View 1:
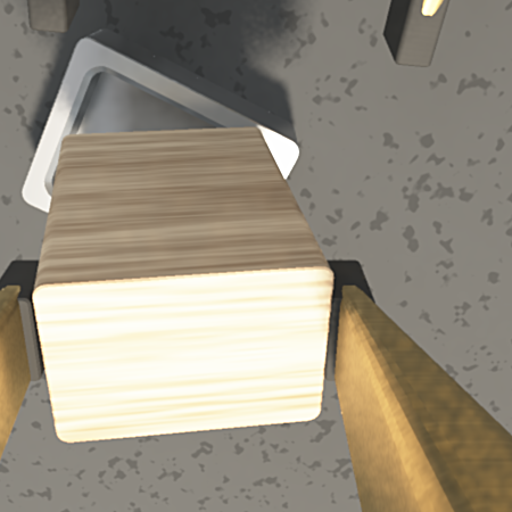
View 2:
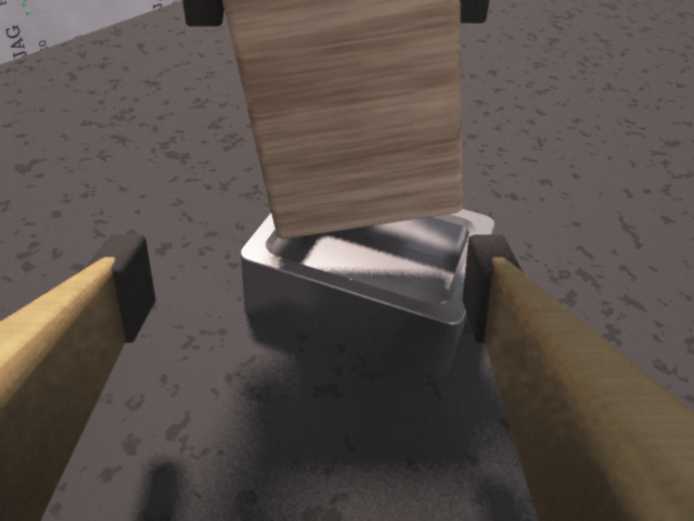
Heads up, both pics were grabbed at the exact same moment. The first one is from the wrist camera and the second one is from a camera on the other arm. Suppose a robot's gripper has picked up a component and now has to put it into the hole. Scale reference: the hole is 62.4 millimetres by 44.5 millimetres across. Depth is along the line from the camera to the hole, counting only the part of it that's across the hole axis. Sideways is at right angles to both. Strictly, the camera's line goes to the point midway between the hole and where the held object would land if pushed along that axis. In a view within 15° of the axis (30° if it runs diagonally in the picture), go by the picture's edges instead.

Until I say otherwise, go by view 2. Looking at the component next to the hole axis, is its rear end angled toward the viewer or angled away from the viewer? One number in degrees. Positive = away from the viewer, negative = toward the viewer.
4.6
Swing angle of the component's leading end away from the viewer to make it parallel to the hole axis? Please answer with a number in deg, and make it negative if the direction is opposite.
4.6
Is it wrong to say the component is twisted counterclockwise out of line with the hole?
No
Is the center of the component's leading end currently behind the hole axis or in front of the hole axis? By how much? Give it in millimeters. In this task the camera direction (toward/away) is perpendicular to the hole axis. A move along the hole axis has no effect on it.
Behind, 0.2 mm
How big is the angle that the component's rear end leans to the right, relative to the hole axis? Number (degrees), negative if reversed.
-11.0
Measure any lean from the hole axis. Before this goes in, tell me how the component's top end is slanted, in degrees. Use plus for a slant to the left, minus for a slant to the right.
+11.0°
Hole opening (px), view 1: [157, 173]
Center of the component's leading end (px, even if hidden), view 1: [166, 194]
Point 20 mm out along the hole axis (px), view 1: [148, 192]
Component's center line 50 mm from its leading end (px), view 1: [178, 278]
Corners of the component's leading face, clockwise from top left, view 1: [62, 135], [261, 127], [257, 245], [77, 256]
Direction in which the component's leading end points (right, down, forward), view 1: [-0.14, -0.53, 0.83]
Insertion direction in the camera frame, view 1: [0.04, -0.44, 0.90]
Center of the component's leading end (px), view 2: [363, 193]
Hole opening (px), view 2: [373, 235]
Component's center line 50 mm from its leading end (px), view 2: [345, 45]
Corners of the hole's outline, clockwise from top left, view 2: [317, 180], [472, 223], [442, 303], [266, 248]
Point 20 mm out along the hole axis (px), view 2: [379, 189]
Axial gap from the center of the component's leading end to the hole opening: 17.6 mm
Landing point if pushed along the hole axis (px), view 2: [359, 233]
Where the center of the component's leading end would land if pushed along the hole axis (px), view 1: [172, 177]
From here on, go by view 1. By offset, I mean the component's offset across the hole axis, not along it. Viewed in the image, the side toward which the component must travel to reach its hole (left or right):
Left
